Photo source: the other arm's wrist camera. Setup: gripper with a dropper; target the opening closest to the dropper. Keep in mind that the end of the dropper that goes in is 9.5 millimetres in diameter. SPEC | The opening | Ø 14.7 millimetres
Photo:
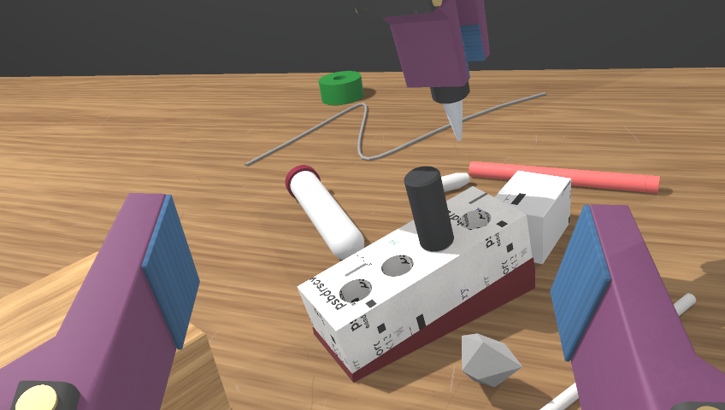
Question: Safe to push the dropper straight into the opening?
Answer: Yes. It's lined up and straight, so push it straight in.
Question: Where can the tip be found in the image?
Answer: [459, 139]
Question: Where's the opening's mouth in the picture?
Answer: [475, 219]
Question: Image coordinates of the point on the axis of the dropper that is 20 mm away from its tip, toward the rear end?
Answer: [451, 97]
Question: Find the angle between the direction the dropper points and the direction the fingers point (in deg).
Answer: 0°
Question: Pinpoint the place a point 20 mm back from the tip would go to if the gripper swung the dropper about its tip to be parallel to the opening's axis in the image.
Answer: [451, 97]
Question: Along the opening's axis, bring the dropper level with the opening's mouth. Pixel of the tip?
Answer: [474, 218]
